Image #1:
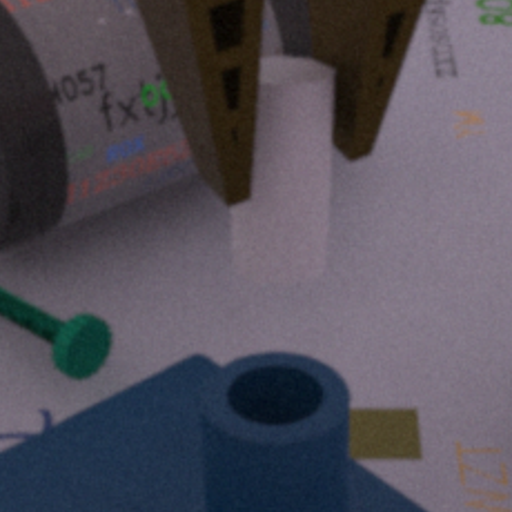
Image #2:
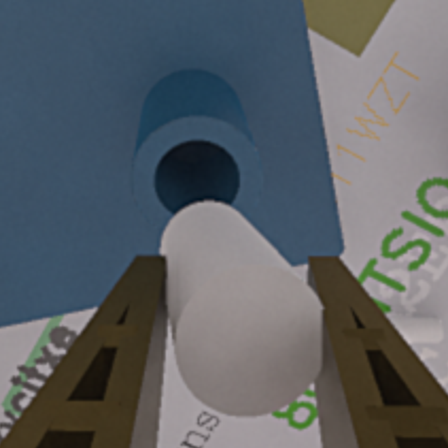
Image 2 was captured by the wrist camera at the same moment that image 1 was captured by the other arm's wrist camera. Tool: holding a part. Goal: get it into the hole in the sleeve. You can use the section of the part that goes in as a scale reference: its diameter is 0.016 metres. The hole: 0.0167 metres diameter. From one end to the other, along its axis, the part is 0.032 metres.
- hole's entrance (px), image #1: (275, 394)
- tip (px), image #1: (279, 267)
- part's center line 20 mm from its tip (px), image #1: (279, 148)
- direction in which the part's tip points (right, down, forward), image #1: [0.00, 0.92, 0.39]
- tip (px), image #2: (207, 248)
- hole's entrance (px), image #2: (197, 180)
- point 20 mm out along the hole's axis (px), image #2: (200, 227)
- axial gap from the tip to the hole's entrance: 26.0 mm
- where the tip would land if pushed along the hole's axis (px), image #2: (201, 183)
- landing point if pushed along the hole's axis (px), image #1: (281, 395)
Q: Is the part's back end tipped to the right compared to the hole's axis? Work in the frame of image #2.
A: yes
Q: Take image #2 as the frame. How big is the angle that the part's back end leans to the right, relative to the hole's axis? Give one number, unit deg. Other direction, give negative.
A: 6.8
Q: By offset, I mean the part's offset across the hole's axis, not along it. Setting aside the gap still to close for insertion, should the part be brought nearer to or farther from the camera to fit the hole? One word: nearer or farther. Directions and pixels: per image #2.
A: nearer
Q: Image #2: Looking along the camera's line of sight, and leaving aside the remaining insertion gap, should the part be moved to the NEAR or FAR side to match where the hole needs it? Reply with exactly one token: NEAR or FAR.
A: NEAR
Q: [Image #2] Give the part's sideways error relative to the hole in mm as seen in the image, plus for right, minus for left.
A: +0.8 mm
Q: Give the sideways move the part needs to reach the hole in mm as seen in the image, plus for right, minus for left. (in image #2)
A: -0.8 mm
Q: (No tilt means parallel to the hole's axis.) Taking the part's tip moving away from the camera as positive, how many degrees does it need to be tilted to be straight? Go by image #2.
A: -9.4°
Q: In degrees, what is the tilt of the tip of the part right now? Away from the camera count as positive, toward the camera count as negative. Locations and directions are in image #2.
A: +9.4°
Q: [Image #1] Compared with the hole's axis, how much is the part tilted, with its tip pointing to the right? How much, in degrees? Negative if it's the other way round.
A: -0.6
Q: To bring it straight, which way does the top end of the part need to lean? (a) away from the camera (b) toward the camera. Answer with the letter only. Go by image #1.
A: b
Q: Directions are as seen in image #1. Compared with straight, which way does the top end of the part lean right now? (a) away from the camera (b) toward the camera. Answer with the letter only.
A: a
